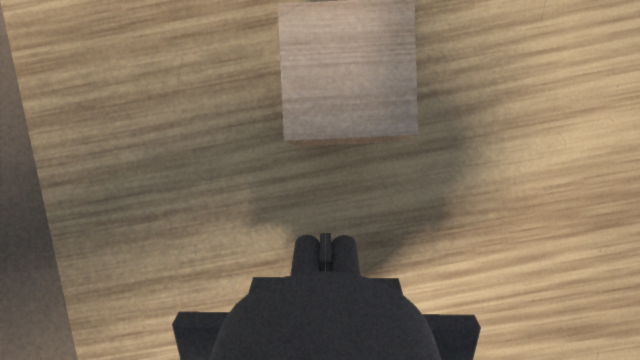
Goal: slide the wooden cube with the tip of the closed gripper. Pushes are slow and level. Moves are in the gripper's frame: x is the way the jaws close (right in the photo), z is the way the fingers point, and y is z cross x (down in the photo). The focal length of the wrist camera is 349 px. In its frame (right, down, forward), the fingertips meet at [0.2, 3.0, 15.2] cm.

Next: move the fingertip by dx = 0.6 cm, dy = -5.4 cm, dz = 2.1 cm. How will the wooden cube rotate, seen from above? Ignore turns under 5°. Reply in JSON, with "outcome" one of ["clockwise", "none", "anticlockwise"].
{"outcome": "none"}

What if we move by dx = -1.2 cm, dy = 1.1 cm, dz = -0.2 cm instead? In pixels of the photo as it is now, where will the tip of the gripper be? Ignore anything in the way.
[298, 273]

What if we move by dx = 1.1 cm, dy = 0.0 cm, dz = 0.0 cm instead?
[351, 250]

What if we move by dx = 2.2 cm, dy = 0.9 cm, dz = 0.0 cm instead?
[375, 266]
